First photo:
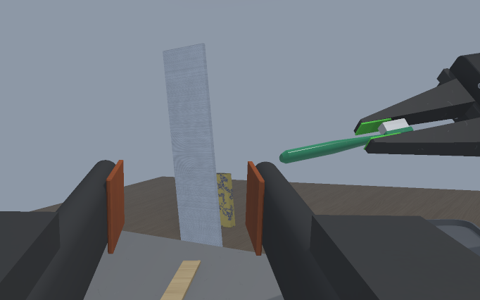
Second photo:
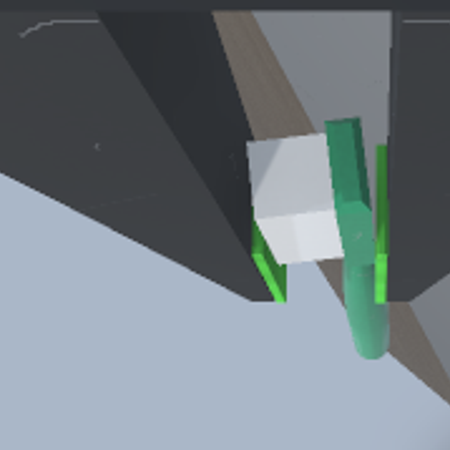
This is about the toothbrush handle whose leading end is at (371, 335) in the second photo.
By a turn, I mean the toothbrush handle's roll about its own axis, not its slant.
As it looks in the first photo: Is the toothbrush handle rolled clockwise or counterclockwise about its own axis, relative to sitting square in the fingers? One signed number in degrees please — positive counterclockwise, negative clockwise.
-6.9
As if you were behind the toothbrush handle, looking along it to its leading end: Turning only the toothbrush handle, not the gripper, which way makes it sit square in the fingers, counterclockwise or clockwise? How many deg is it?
clockwise, 6.9 degrees
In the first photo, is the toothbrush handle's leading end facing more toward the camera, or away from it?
toward
